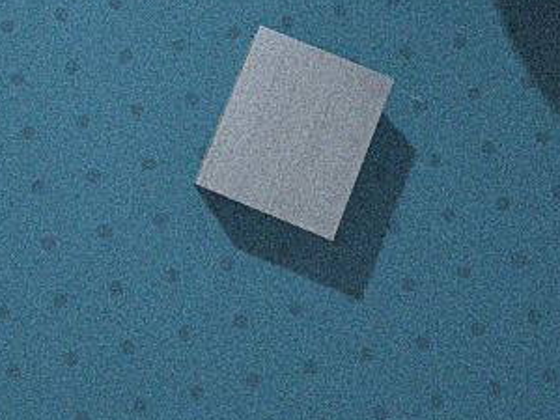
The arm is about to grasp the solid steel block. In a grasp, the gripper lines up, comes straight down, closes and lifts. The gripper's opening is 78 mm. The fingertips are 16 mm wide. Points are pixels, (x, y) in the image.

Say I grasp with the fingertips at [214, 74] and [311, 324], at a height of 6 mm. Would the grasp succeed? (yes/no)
no
